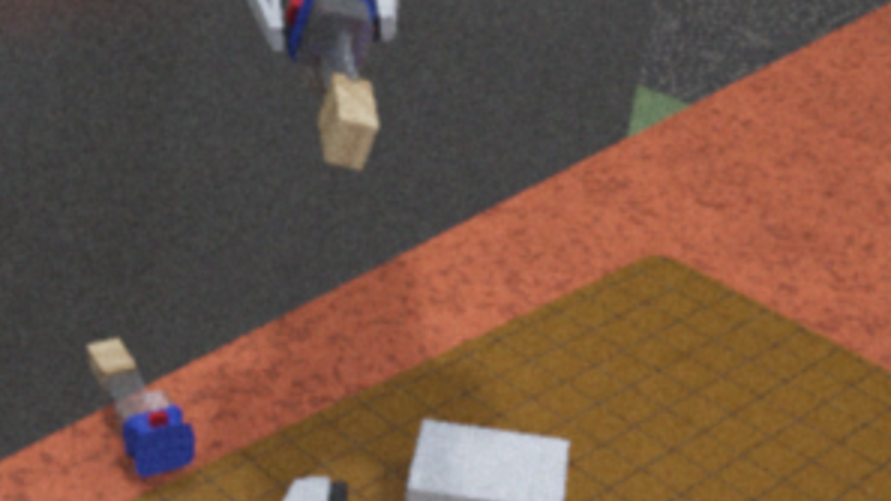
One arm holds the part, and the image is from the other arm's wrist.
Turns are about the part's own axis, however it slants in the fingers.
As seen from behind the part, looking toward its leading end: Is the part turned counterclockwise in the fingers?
Yes
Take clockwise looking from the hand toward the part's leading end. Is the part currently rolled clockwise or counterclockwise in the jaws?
Counterclockwise
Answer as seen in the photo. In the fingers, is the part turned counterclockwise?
No
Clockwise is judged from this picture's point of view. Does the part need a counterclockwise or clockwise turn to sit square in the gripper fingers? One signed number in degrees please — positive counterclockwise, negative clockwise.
22
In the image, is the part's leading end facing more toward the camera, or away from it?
Toward
